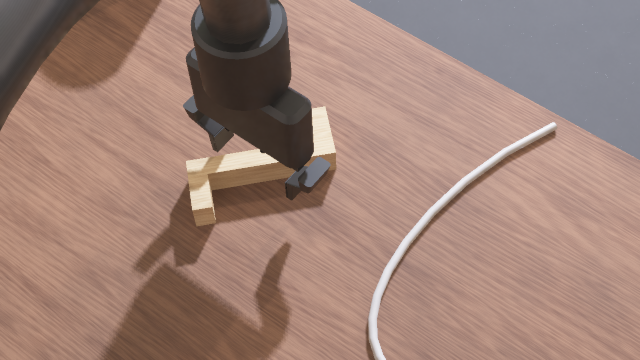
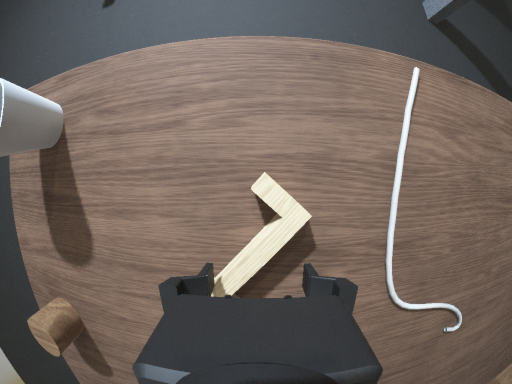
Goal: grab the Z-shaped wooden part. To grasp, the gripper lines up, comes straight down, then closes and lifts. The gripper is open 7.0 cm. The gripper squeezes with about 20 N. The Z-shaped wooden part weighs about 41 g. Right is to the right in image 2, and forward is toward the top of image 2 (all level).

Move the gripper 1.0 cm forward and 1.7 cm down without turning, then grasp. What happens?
It's held firmly, and lifts cleanly.
